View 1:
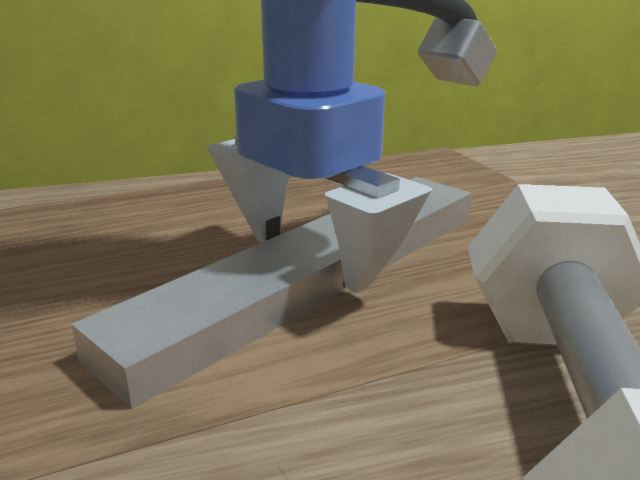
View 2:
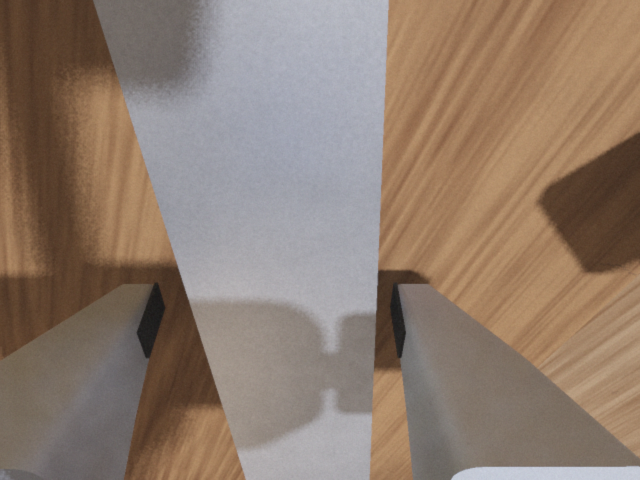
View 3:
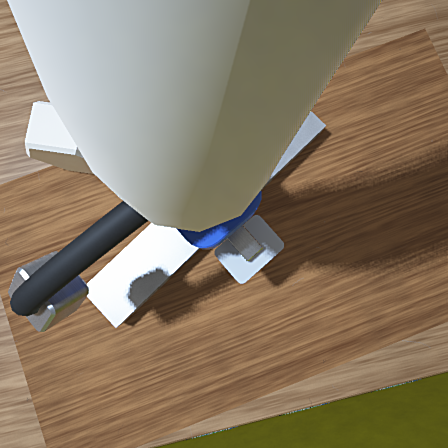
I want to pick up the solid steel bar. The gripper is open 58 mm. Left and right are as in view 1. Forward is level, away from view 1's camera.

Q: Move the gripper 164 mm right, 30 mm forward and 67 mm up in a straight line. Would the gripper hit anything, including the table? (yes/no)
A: yes
